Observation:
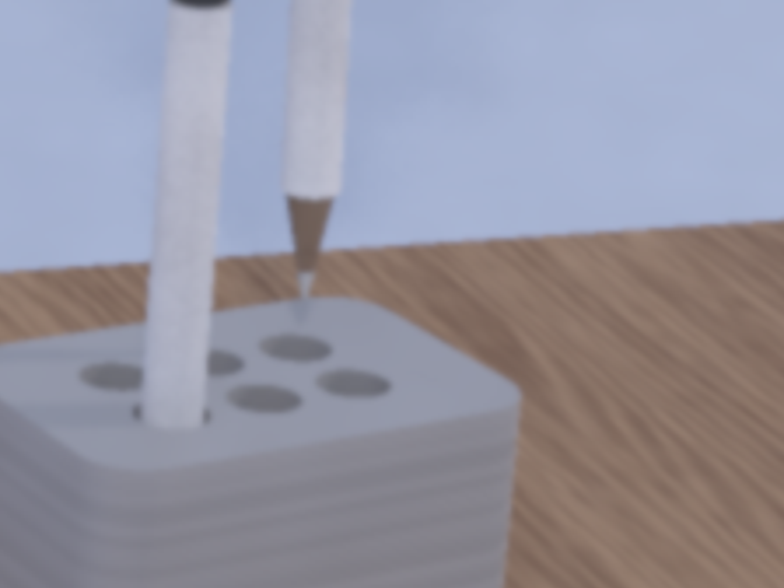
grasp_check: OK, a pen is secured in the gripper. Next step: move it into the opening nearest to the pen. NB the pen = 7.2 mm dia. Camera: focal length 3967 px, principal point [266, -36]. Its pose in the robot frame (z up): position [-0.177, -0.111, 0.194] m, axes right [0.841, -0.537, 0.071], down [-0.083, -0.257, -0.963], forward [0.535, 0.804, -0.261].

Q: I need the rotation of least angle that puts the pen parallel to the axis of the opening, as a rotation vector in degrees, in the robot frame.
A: [1, 1, 0]

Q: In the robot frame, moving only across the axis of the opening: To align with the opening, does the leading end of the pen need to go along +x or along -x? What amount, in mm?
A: 0.4 mm +x

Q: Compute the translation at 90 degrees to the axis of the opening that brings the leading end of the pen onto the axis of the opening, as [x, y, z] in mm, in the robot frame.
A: [0.4, 1.6, 0.0]

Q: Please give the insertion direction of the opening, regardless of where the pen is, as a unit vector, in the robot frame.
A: [0.00, 0.00, -1.00]

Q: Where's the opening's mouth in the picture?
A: [295, 348]

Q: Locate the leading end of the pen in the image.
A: [304, 296]

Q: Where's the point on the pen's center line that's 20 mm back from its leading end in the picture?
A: [313, 137]

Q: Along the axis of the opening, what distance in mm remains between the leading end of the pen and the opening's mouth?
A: 7.2 mm

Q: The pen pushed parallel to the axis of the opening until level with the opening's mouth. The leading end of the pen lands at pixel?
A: [299, 353]

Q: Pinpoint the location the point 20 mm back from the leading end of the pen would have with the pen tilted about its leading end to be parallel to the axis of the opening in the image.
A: [316, 137]
